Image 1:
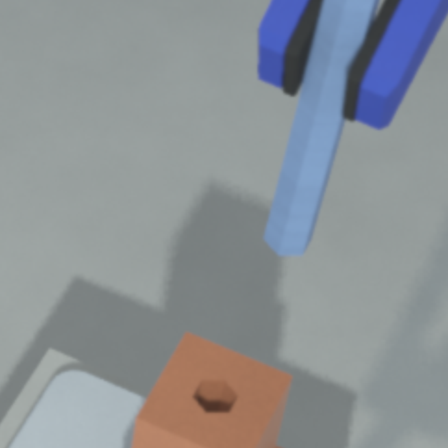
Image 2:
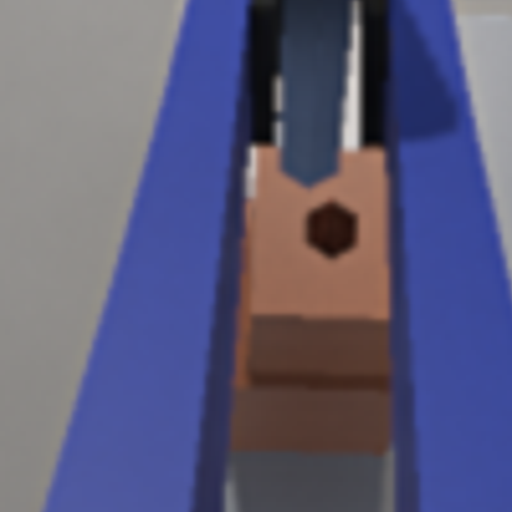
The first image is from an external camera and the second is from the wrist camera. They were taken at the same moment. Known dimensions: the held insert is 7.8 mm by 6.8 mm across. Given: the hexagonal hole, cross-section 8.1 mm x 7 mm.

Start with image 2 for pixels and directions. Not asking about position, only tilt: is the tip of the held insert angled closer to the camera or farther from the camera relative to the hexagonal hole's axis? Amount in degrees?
0°
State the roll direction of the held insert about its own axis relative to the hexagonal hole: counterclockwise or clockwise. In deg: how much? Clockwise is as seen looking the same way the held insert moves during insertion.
1° clockwise
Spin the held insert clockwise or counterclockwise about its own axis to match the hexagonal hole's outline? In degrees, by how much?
1° counterclockwise
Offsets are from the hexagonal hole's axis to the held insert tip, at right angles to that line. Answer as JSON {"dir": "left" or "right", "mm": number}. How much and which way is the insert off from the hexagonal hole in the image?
{"dir": "left", "mm": 4.2}
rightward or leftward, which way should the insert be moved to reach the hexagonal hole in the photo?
rightward
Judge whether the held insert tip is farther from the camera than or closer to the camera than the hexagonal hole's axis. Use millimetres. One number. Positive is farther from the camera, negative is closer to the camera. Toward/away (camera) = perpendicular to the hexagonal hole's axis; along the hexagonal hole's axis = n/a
-6.7
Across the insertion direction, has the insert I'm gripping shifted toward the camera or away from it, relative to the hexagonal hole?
It has shifted toward the camera.
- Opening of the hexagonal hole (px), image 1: (215, 396)
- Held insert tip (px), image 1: (287, 240)
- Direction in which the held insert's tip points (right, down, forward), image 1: [-0.05, 0.68, 0.73]
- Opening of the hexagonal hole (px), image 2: (332, 229)
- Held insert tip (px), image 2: (309, 156)
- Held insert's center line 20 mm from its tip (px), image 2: (314, 77)
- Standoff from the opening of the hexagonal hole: 37.9 mm
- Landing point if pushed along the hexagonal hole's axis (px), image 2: (291, 274)
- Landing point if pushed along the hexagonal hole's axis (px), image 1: (255, 384)
